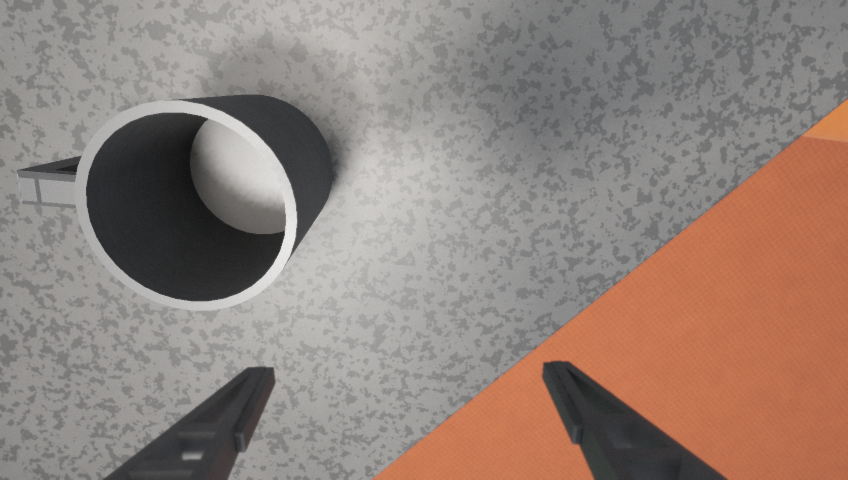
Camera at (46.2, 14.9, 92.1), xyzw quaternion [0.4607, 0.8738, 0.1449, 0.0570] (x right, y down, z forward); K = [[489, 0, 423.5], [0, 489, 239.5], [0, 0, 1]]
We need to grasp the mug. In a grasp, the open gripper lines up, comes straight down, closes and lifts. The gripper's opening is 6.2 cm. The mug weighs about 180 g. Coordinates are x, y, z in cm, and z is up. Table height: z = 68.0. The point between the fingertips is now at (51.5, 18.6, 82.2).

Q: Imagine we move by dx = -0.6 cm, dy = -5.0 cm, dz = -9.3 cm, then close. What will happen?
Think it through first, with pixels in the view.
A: Open fingertips: (230, 166) and (390, 165)
Their height above the table: 4.9 cm
Way in: clear.
The fingers overlap it by 3.4 cm from their tips.
Width at the pads: 0.4 cm
Once gripped, the pads press on it about 5° from head-on.
Weight: about 180 g
Center of mass: (220, 182), 3.9 cm horizontally from the middle of where it's gripped
The pads can hold that.
Answer: It's held firmly, and lifts cleanly.

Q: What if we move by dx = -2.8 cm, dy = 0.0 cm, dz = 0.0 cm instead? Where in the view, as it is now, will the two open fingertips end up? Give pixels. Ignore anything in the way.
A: (340, 280) and (622, 276)

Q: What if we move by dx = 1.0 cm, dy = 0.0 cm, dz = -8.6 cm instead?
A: (317, 271) and (470, 269)

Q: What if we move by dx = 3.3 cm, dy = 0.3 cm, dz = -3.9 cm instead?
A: (264, 385) and (455, 381)

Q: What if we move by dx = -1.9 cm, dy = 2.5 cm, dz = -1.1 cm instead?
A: (409, 342) and (651, 338)

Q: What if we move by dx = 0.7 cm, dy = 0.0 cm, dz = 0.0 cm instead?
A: (259, 396) and (523, 391)

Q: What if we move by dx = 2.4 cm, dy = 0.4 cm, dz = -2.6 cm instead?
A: (268, 390) and (478, 386)
